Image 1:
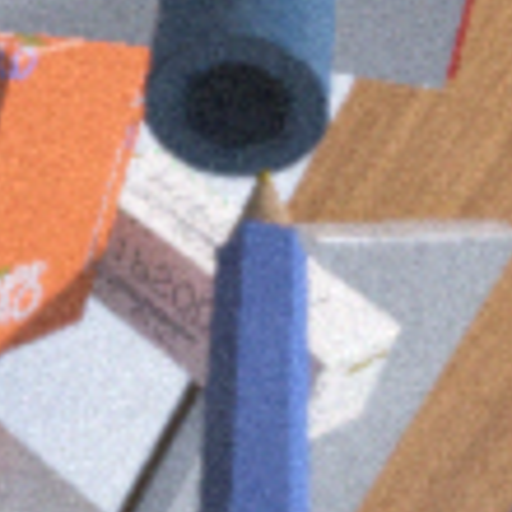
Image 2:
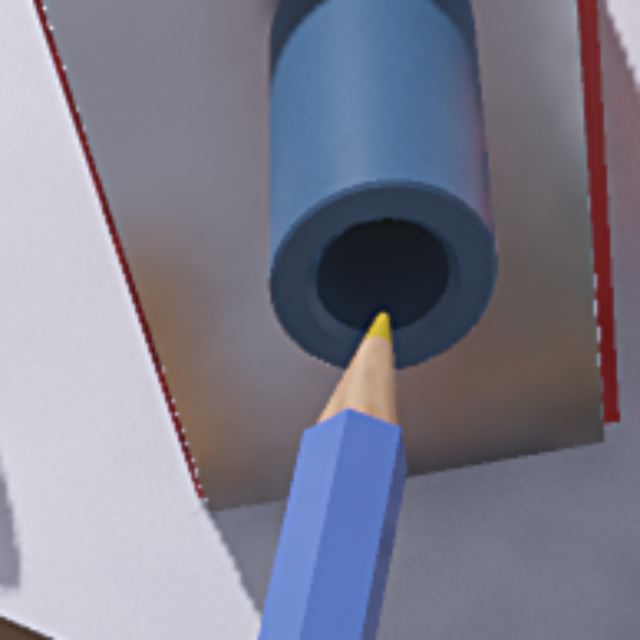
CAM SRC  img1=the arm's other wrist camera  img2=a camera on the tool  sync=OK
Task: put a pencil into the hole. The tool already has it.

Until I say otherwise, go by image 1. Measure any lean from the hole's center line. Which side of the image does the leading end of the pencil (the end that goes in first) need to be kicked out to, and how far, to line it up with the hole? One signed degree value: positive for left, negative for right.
-2°
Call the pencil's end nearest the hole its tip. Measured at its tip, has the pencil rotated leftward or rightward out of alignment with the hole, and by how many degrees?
Leftward, 2°
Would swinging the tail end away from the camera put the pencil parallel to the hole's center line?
Yes
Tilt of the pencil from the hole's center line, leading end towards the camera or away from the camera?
Away
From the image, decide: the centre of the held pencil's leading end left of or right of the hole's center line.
Right
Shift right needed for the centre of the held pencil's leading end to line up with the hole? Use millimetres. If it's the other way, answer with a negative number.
-3.8
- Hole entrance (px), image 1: (235, 111)
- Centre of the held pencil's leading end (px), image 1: (264, 172)
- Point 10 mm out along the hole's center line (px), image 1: (228, 171)
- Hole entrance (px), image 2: (382, 284)
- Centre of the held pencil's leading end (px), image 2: (383, 318)
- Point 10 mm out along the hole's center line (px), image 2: (386, 361)
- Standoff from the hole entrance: 9.1 mm
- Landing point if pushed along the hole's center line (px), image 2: (379, 248)
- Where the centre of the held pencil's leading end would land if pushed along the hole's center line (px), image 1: (269, 118)
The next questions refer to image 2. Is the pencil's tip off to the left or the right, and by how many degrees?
The right, 10°
